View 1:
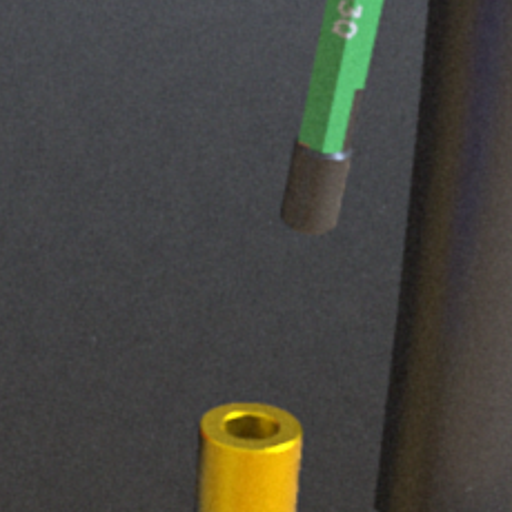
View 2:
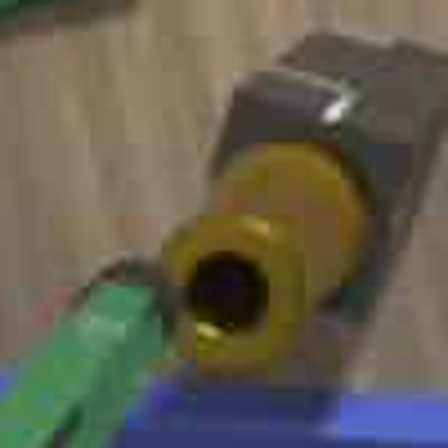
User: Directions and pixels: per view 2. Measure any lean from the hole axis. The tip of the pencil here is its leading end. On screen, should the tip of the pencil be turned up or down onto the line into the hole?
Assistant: up

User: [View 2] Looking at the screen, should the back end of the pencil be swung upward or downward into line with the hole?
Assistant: downward

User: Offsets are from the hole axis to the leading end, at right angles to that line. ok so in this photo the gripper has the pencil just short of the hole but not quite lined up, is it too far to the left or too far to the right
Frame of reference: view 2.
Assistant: too far to the left

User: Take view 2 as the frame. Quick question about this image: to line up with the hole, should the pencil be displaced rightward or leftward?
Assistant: It should be displaced rightward.

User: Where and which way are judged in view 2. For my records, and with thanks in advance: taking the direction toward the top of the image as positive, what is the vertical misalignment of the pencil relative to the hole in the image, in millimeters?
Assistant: +7 mm

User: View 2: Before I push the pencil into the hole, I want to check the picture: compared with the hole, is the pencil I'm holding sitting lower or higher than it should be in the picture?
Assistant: higher

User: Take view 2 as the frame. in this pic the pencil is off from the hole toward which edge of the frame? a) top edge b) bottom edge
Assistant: a

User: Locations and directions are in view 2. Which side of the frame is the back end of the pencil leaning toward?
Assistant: Right
